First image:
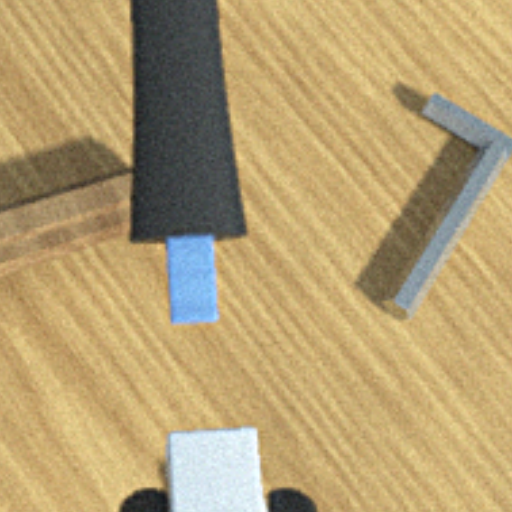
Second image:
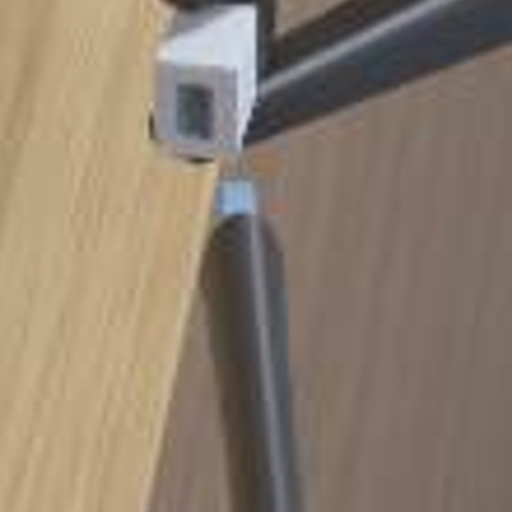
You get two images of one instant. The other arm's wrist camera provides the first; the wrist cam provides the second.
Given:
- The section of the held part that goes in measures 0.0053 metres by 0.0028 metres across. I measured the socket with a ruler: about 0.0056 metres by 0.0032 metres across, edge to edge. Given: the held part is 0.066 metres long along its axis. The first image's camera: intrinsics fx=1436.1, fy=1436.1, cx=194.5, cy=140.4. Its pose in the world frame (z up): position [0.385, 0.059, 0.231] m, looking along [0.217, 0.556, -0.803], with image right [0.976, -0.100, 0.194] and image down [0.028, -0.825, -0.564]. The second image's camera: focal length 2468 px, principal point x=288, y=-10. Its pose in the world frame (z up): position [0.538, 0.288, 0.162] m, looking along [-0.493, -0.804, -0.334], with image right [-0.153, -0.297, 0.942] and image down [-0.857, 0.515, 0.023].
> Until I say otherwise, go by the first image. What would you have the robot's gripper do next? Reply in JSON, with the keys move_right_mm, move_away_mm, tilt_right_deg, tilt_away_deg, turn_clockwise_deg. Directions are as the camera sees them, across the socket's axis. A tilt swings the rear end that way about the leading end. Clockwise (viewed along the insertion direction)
{"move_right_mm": 0.8, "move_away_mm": 5.8, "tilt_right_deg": -1, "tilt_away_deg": 14, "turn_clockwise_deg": 0}

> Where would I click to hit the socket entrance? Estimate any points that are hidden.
x=209, y=436

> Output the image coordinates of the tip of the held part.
x=194, y=322

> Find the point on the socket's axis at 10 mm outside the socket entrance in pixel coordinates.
x=203, y=351

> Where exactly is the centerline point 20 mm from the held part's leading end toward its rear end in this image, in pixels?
x=183, y=149

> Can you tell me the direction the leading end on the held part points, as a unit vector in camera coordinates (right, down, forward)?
[0.06, 0.98, -0.21]

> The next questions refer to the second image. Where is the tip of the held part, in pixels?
x=235, y=208

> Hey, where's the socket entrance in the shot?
x=194, y=113

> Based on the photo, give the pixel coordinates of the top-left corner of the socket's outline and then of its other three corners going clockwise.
x=176, y=84, x=211, y=88, x=212, y=141, x=177, y=137

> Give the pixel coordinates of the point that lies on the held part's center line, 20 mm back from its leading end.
x=252, y=363

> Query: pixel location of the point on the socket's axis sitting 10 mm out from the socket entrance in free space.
x=171, y=178

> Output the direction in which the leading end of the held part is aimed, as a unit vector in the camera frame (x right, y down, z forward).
[-0.08, -0.52, 0.85]

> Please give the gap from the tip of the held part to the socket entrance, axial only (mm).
11.7

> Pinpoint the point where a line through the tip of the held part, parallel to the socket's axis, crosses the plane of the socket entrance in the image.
x=258, y=130

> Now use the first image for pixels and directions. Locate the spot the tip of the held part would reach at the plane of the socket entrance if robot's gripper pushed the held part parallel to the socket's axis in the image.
x=201, y=423

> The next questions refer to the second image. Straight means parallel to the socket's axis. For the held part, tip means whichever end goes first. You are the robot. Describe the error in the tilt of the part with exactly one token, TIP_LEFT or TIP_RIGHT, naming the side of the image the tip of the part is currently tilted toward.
TIP_LEFT

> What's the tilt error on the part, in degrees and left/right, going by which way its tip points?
14° left
